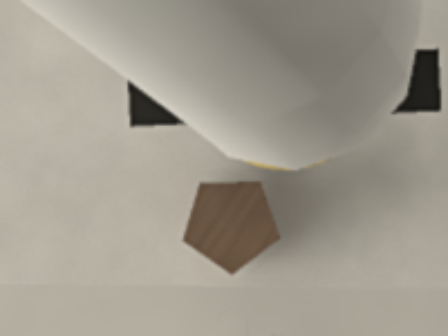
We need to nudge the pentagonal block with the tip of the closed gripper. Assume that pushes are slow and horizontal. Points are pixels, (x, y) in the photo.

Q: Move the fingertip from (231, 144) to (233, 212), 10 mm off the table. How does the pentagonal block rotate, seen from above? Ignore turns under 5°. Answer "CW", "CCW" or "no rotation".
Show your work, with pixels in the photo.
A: In the photo, it goes mostly down.
The center of mass is at (232, 223).
The push's line passes through the center of mass.
Pushing down, through the center of mass, slides it with almost no turn.
Answer: no rotation
